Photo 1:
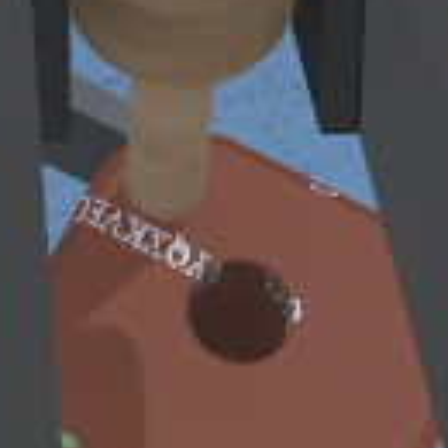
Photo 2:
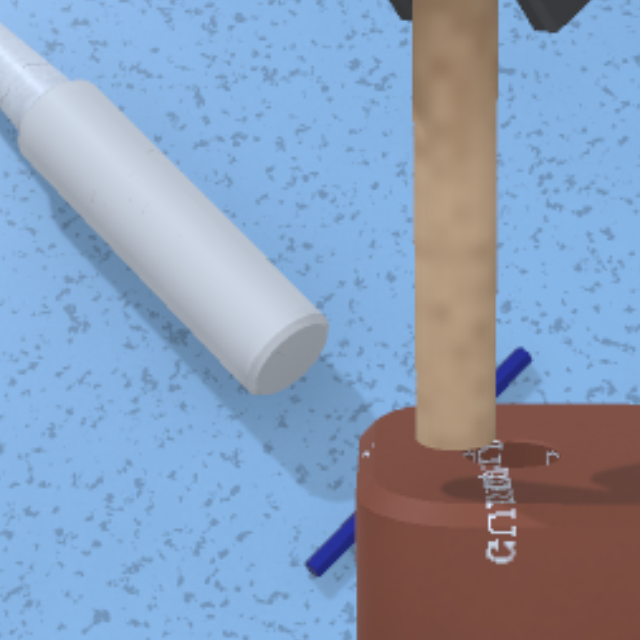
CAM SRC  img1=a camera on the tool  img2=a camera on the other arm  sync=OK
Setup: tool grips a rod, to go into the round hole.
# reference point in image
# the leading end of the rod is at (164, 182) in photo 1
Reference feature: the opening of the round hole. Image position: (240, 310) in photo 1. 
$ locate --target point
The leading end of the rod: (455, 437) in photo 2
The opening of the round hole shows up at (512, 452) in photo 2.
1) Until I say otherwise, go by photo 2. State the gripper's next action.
Swing the rod's rear end 2 deg away from the viewer, pivoting on its tip. Move the rod 4 mm to the right and 9 mm away from the viewer. Then push it straight in.
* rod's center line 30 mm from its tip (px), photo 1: (178, 7)
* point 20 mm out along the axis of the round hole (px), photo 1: (264, 220)
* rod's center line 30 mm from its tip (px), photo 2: (455, 27)
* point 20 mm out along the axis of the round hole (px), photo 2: (518, 205)
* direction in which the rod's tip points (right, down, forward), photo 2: [0.01, 0.94, 0.35]
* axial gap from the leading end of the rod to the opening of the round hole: 4 mm
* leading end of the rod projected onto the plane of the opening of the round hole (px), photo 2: (455, 486)
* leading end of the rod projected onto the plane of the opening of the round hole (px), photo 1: (161, 200)
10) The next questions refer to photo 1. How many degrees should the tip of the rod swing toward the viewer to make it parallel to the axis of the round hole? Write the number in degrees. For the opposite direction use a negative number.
-1
